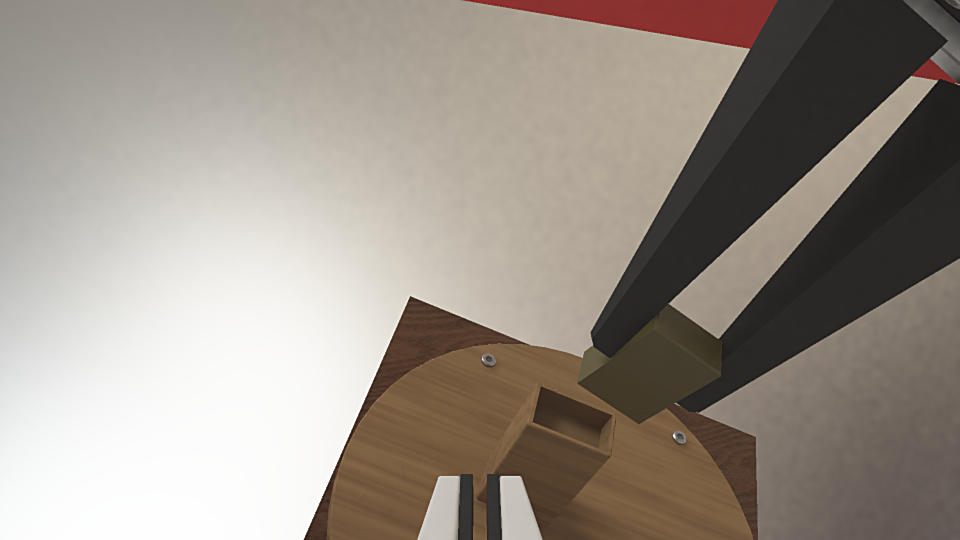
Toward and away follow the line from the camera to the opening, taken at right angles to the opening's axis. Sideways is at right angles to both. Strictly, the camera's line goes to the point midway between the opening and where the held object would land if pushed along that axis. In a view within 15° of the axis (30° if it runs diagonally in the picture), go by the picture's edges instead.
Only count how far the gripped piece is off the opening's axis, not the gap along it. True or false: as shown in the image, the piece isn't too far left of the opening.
True

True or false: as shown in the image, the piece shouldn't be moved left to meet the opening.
False

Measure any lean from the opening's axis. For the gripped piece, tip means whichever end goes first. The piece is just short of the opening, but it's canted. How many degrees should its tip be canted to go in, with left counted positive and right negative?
-14°

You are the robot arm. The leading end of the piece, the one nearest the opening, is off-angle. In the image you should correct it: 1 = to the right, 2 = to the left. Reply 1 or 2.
1

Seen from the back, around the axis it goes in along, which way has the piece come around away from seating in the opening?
Clockwise

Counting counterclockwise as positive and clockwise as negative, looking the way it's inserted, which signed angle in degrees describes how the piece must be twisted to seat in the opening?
2°

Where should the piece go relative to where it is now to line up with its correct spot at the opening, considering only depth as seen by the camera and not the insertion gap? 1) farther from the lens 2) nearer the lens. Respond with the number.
2

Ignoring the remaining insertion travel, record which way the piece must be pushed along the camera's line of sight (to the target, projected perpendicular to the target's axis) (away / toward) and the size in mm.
Toward, 4.1 mm

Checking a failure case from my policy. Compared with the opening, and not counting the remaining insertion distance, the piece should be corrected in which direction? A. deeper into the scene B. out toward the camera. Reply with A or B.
B
